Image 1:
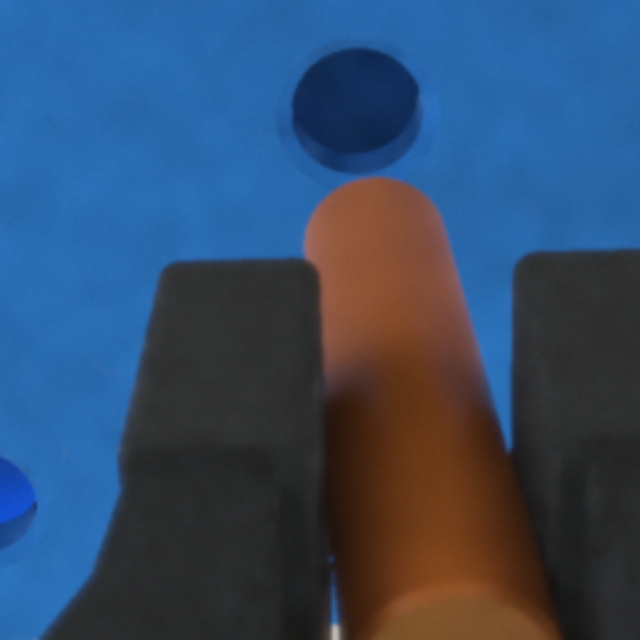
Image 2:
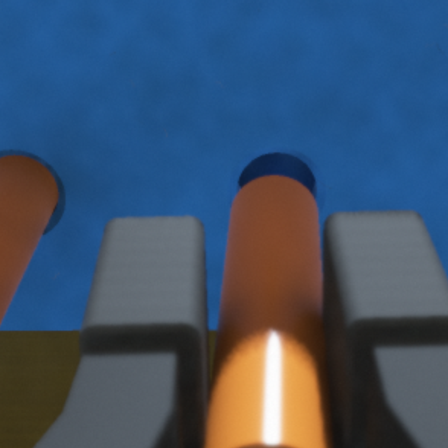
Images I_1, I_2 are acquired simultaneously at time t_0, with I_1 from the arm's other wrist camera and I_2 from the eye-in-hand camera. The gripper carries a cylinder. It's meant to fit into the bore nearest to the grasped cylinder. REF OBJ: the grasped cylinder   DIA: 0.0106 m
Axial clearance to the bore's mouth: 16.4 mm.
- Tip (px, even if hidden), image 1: (375, 241)
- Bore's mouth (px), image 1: (358, 117)
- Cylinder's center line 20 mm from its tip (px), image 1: (397, 362)
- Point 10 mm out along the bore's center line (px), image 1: (364, 160)
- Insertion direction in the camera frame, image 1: [-0.07, -0.45, 0.89]
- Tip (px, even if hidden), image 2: (274, 214)
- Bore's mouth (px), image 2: (276, 193)
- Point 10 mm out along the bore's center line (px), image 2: (277, 223)
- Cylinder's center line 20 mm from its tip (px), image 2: (272, 293)
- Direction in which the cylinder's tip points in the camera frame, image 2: [0.03, -0.46, 0.89]
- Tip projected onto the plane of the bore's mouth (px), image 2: (274, 165)
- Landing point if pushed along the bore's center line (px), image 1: (363, 163)
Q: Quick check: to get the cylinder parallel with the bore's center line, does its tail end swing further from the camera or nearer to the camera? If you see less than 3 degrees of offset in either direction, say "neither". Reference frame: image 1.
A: neither
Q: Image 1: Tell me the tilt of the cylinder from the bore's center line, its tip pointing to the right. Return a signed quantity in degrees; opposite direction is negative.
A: -1
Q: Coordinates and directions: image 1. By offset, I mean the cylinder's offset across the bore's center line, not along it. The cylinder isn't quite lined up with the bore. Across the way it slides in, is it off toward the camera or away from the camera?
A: away
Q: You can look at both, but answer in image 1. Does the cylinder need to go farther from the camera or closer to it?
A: Closer to the camera, by 4.1 mm.
